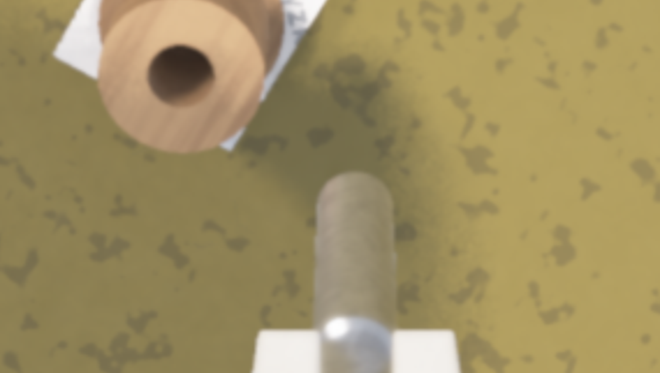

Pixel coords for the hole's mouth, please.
x=180, y=76

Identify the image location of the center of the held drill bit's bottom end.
x=355, y=201

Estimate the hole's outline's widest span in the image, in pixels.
68

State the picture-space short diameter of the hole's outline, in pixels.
63

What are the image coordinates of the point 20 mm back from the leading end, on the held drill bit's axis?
x=355, y=302

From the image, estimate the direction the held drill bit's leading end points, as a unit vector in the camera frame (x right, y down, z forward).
[0.03, -0.40, 0.91]

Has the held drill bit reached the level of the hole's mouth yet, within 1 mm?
no

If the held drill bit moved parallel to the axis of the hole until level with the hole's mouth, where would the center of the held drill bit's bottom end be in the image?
x=352, y=95

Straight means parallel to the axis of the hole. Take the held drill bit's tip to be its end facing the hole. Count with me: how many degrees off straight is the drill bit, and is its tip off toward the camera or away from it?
2.9 degrees, toward the camera.

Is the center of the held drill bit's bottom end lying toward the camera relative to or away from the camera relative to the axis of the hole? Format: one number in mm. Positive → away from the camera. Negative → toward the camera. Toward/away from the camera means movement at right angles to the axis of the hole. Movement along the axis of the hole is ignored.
0.5

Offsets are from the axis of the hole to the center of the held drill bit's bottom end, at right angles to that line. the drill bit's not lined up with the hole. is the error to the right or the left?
to the right

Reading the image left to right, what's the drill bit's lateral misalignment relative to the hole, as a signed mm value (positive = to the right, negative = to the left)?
+20.4 mm

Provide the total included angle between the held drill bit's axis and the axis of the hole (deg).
3.0
